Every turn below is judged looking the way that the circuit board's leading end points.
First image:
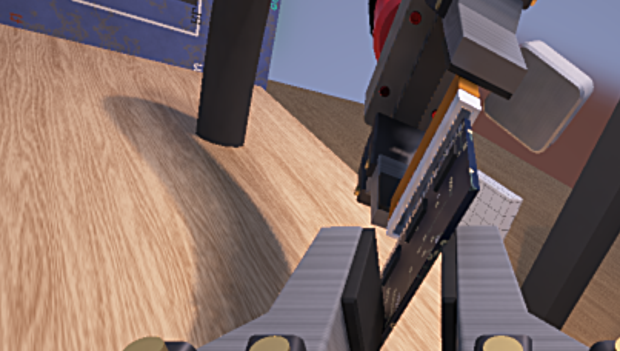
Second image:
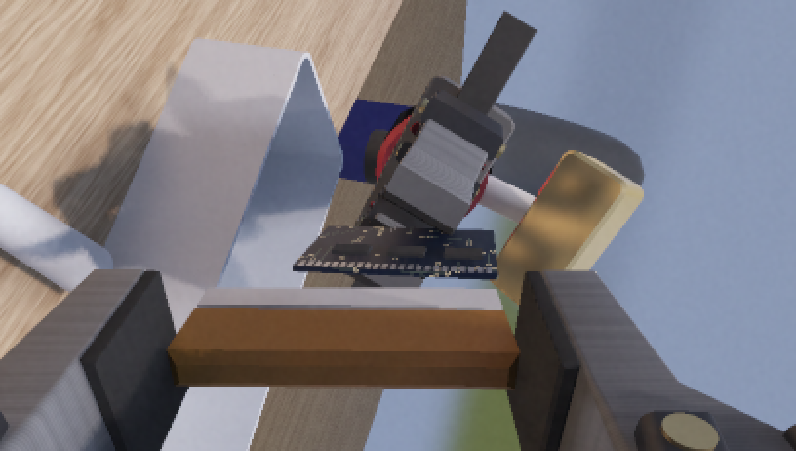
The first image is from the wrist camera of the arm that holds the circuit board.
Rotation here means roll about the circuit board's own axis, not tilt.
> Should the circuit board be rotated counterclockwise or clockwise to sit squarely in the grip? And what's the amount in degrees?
counterclockwise, 29 degrees
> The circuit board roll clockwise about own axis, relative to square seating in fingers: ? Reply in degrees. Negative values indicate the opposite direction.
29
